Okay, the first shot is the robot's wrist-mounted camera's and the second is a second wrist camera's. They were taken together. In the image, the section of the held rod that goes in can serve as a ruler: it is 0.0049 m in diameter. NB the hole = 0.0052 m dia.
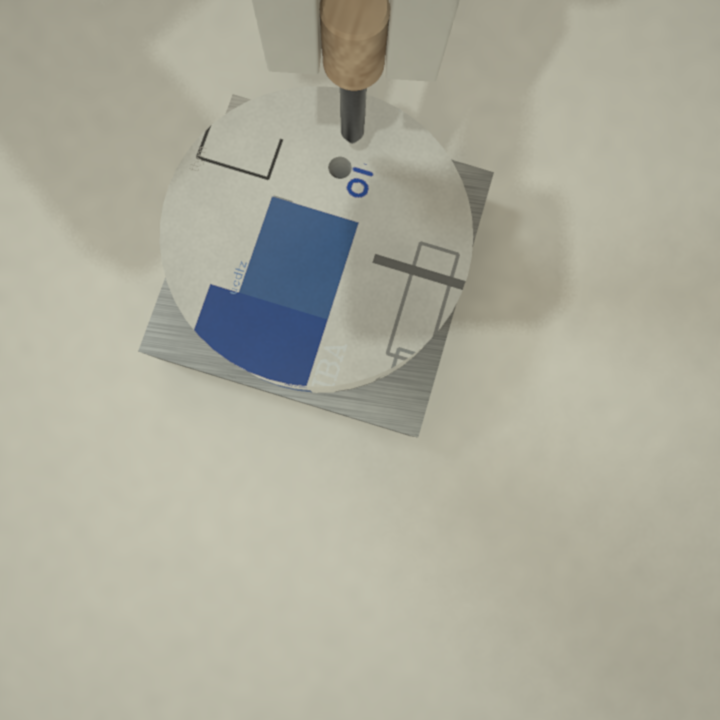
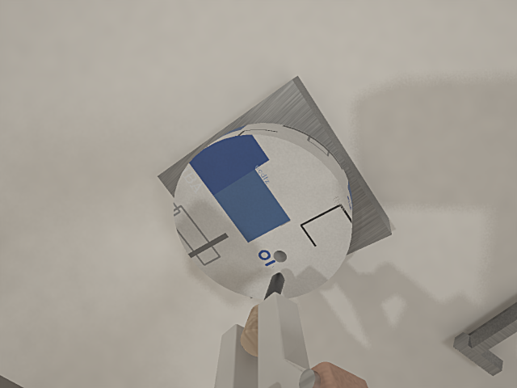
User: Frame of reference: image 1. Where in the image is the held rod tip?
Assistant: [352, 138]
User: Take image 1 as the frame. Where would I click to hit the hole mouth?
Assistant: [339, 167]
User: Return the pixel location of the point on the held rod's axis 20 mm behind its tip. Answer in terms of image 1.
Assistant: [353, 74]
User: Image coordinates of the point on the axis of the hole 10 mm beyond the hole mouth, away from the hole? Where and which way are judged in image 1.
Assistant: [339, 143]
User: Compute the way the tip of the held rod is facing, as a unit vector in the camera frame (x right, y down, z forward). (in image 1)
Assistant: [-0.03, 0.13, 0.99]
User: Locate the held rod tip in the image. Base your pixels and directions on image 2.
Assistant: [279, 275]
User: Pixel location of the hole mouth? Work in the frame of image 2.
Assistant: [280, 256]
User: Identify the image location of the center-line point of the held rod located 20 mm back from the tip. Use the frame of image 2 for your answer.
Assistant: [268, 310]
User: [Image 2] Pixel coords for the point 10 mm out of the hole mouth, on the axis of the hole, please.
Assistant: [274, 271]
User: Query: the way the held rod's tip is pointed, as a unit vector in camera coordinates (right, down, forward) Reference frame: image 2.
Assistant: [0.24, -0.38, 0.89]
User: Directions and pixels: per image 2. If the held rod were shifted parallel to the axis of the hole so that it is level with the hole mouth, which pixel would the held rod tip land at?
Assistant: [282, 265]
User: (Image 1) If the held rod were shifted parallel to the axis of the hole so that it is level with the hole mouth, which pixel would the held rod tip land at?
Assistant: [351, 154]
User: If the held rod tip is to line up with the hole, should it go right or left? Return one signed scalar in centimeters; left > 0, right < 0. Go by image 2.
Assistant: 0.20
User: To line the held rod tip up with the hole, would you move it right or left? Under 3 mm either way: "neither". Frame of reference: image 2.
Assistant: neither
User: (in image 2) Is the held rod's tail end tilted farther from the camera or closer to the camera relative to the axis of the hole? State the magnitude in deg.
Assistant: 0°
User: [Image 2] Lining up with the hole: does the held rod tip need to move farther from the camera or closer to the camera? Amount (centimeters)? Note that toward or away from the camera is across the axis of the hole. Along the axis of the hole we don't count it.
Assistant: 0.37 cm closer
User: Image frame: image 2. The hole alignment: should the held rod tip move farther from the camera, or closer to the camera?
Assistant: Closer
